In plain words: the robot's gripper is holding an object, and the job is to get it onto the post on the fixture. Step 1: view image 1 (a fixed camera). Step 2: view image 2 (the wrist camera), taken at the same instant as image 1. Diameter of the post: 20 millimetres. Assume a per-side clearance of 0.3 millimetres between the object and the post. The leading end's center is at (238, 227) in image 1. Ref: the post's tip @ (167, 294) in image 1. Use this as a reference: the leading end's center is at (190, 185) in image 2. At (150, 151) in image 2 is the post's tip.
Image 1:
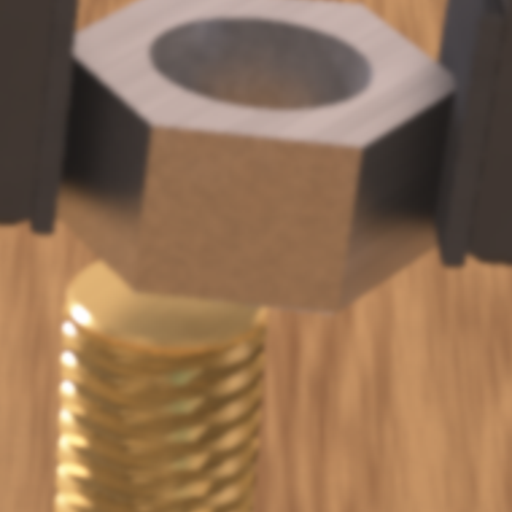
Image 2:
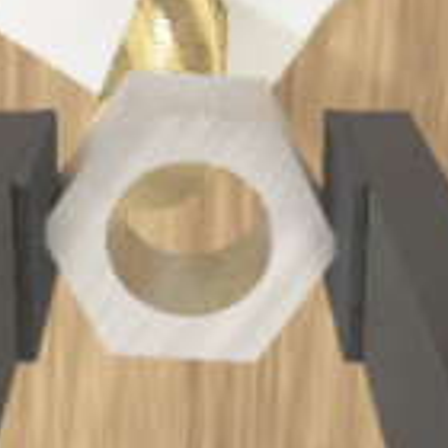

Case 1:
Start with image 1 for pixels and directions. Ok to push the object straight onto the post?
No. Swing the object's rear end 3° left, pivoting on its leading end. Move the object 6.3 mm left and 1.1 mm farther from the camera. Then guide it straight on.
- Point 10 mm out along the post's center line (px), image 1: (173, 200)
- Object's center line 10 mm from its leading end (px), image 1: (251, 131)
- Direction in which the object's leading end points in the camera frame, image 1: [-0.05, 0.86, 0.50]
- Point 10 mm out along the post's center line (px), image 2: (143, 179)
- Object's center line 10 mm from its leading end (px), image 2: (189, 216)
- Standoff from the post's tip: 8.2 mm
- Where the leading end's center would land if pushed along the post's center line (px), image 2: (193, 162)
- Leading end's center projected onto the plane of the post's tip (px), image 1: (233, 303)
